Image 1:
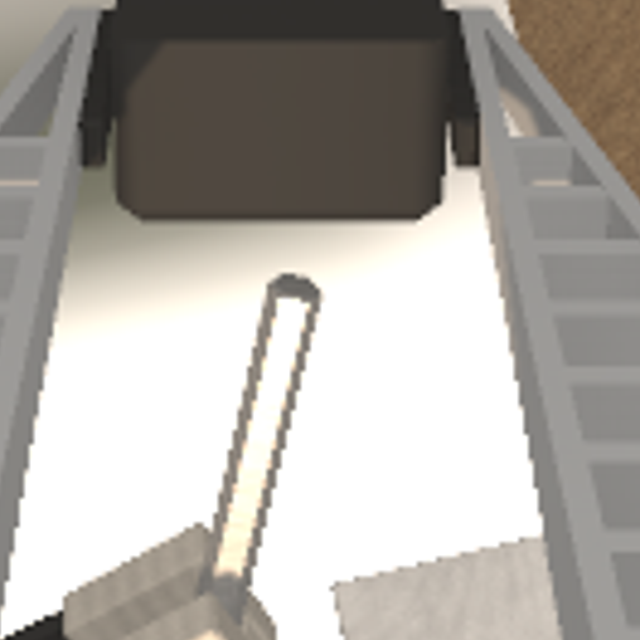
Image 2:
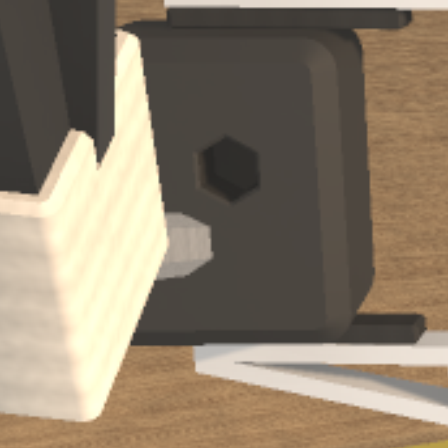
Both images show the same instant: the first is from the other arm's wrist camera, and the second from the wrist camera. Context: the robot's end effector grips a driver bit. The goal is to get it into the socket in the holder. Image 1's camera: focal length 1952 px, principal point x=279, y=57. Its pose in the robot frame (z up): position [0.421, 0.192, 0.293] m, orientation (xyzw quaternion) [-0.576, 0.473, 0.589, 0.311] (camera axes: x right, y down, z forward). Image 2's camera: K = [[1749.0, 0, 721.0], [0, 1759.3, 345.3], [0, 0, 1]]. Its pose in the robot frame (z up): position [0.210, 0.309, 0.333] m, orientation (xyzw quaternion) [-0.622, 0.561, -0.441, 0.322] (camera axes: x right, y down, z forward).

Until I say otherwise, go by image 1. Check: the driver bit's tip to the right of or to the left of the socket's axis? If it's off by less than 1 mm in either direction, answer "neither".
Right

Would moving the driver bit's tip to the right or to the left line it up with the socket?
Left

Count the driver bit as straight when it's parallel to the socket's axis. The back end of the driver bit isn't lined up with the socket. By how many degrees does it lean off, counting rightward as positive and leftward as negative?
-12°

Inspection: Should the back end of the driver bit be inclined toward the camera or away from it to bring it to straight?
The back end should be inclined 2° toward the camera.

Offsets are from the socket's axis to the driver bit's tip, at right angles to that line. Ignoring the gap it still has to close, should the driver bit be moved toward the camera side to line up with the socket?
Yes

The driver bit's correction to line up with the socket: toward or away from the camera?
Toward
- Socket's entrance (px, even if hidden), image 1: x=250, y=182
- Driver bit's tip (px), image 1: x=296, y=285
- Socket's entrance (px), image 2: x=227, y=170
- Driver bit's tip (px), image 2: x=185, y=244
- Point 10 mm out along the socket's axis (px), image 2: x=198, y=194
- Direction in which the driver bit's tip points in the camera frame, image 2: [-0.01, -0.08, 1.00]
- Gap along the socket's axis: 10.2 mm
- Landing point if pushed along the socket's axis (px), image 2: x=215, y=216
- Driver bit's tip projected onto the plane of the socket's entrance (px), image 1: x=296, y=176

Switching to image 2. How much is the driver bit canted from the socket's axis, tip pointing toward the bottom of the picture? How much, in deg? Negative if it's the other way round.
12

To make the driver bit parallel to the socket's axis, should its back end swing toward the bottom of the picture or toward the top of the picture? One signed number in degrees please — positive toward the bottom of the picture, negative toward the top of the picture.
12
